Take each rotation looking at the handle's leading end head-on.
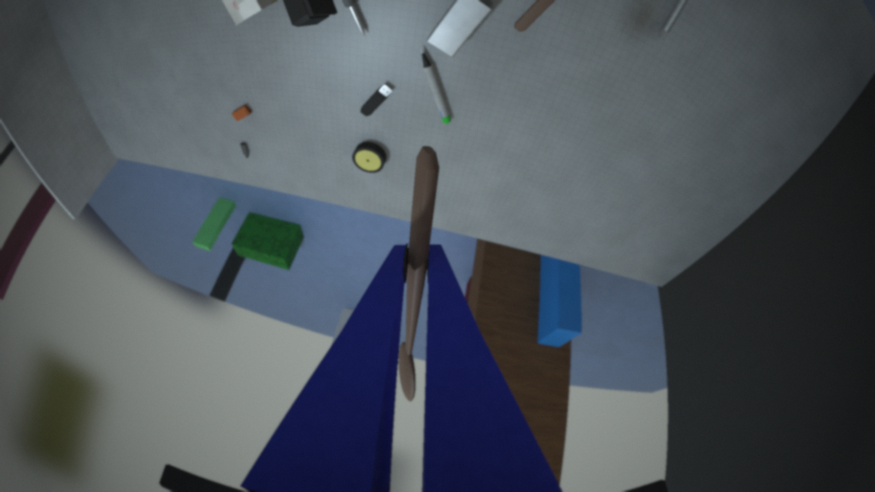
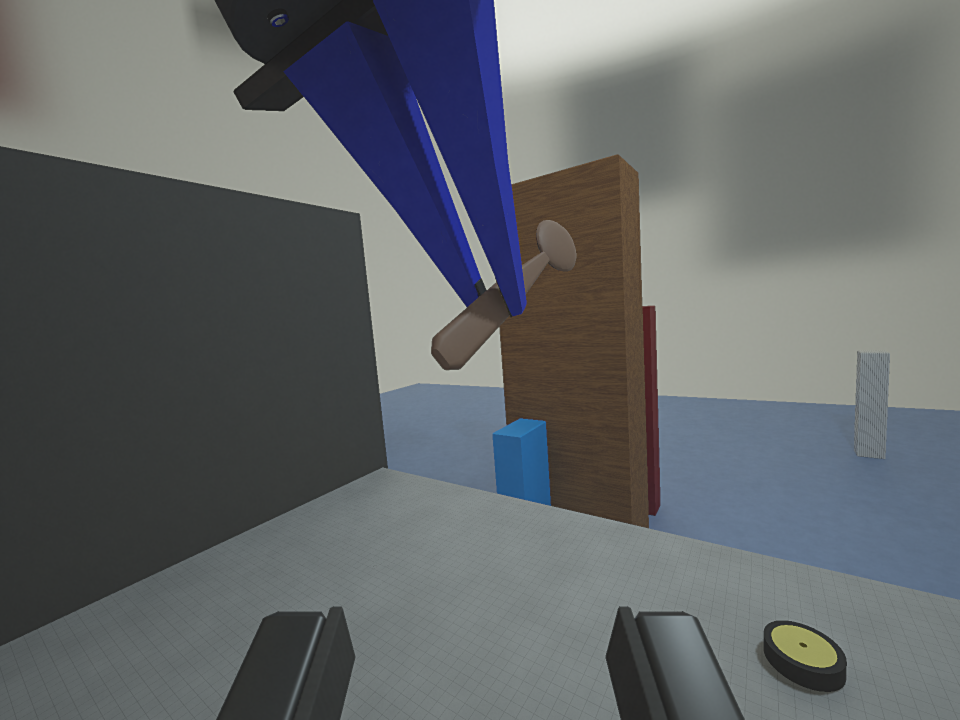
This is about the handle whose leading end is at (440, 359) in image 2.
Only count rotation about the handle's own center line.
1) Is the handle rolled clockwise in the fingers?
no
